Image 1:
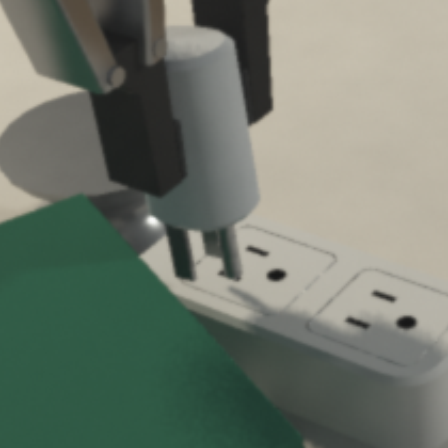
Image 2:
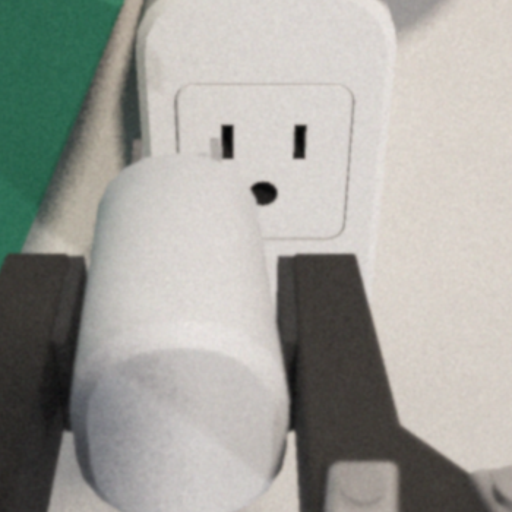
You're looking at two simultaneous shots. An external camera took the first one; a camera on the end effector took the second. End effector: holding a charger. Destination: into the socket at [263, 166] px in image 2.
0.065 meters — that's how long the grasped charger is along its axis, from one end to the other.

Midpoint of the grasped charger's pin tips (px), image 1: [216, 271]
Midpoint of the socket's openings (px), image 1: [258, 268]
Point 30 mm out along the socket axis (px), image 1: [248, 176]
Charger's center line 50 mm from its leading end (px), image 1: [184, 98]
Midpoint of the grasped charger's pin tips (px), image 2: [178, 182]
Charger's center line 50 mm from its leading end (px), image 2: [180, 359]
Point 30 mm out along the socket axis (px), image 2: [266, 272]
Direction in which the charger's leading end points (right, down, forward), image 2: [-0.06, -0.48, 0.87]
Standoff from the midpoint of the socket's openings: 8.1 mm
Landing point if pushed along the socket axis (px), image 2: [180, 156]
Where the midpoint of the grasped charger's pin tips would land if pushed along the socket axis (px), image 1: [219, 296]

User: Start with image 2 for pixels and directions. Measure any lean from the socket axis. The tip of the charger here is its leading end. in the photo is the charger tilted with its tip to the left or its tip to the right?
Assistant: left

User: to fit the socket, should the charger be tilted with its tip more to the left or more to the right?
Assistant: right

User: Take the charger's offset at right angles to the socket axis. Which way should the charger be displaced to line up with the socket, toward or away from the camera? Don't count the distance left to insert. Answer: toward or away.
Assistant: away

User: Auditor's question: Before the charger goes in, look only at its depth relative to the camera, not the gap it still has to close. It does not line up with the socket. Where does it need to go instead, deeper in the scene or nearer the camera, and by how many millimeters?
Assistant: Deeper in the scene, 1.4 mm

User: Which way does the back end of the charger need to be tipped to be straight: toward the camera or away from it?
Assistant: The back end needs to be tipped away from the camera.

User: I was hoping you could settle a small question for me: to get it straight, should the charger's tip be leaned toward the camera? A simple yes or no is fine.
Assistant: Yes

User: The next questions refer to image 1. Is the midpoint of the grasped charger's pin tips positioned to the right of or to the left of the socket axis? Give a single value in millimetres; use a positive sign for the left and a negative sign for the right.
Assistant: 11.2

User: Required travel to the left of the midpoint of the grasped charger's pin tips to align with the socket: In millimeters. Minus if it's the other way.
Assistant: -11.2

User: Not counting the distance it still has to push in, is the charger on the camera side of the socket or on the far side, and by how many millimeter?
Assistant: On the camera side, 9.8 mm.

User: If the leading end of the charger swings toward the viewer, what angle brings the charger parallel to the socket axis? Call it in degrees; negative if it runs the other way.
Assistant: -7

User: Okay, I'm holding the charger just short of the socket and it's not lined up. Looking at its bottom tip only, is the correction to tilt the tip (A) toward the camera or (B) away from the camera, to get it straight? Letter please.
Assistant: B
